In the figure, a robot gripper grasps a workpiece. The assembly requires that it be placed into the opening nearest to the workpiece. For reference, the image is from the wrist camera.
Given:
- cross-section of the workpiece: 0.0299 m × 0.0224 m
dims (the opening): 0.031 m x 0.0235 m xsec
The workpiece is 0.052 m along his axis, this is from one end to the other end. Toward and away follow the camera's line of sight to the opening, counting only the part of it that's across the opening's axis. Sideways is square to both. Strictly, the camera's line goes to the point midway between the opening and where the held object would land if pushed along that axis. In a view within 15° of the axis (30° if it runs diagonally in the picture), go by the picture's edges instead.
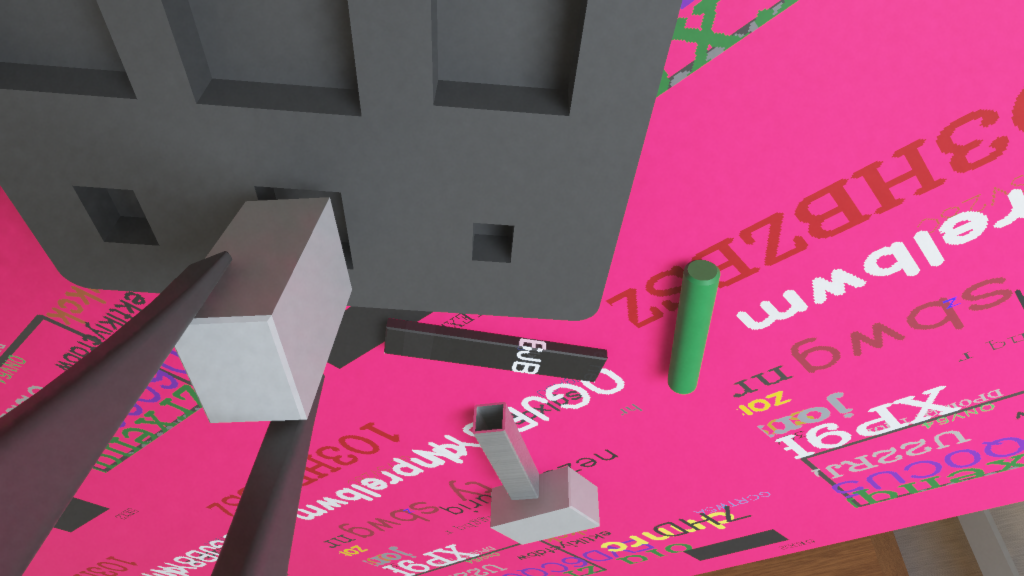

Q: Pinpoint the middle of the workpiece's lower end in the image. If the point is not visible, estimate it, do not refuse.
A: (302, 245)
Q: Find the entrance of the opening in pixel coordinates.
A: (307, 230)
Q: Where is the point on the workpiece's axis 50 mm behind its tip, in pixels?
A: (240, 368)
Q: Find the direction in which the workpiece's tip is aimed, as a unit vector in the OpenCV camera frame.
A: [0.00, -0.58, 0.81]
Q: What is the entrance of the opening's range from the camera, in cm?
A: 19.8 cm
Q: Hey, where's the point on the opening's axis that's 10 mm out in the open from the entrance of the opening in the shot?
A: (298, 255)
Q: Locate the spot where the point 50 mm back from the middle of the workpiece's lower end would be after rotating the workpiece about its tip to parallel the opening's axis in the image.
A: (248, 401)
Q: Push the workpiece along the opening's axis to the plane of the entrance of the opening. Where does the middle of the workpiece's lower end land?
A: (309, 223)
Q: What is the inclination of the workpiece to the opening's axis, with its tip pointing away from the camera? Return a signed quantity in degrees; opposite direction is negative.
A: 13
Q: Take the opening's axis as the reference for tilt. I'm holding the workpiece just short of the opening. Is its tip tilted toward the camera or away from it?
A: Away from the camera.
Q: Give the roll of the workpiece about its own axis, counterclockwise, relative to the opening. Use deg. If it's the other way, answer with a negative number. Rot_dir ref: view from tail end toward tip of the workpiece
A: 7
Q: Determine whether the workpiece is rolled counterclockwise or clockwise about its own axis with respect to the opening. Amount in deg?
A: Counterclockwise, 7°
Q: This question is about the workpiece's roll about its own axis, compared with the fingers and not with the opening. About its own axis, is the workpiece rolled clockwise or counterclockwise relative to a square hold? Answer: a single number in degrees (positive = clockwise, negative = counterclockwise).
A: 19
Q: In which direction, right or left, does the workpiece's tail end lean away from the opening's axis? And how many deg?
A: Left, 4°
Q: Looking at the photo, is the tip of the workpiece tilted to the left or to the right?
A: To the right.
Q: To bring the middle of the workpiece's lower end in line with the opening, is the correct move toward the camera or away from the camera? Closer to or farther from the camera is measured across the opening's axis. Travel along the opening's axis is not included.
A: Away
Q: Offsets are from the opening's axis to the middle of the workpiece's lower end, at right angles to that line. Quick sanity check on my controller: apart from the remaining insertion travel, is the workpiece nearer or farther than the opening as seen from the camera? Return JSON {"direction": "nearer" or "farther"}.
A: {"direction": "nearer"}
